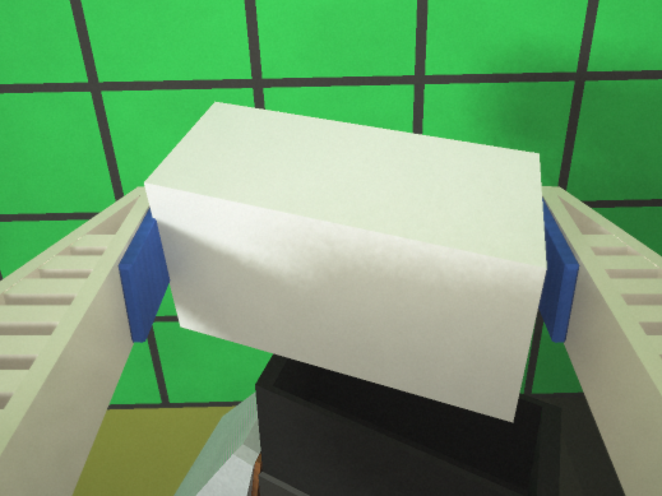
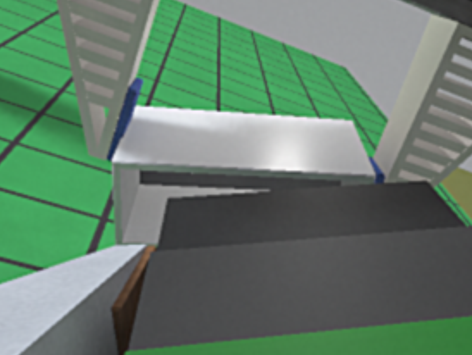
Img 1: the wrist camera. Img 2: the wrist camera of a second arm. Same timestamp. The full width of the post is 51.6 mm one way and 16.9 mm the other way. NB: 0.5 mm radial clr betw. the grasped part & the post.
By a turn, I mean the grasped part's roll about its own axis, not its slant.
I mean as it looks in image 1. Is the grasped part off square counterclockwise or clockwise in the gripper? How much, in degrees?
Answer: Clockwise, 16 deg
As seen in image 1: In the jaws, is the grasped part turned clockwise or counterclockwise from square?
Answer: Clockwise
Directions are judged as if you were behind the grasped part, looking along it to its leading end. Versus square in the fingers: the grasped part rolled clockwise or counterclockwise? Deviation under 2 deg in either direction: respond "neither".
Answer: Clockwise
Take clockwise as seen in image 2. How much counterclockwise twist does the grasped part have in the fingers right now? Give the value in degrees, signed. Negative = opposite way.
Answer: +16
